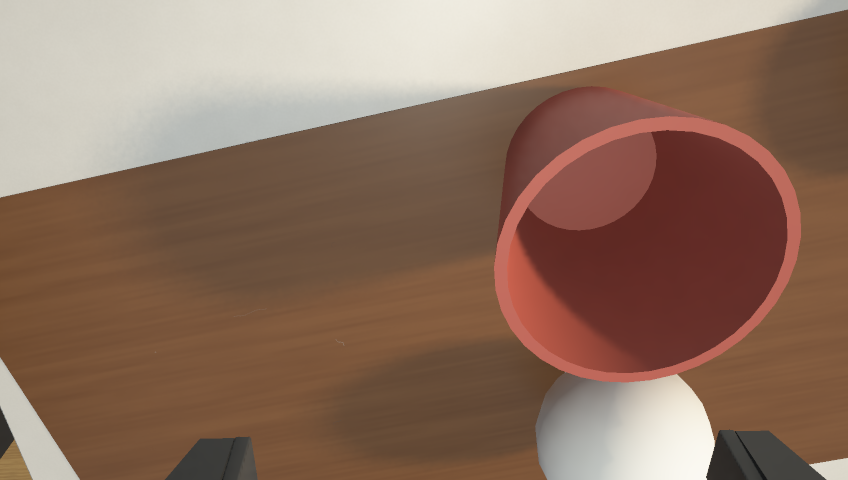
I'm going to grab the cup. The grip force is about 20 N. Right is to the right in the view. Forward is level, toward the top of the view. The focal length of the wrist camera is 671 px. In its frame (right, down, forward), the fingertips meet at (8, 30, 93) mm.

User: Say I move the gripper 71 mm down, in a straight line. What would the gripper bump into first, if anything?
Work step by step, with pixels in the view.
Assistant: Path of the gripper's tip: (484, 455) to (453, 224)
Height above the table: 161 mm to 90 mm
Nothing is in the way.
Answer: Nothing
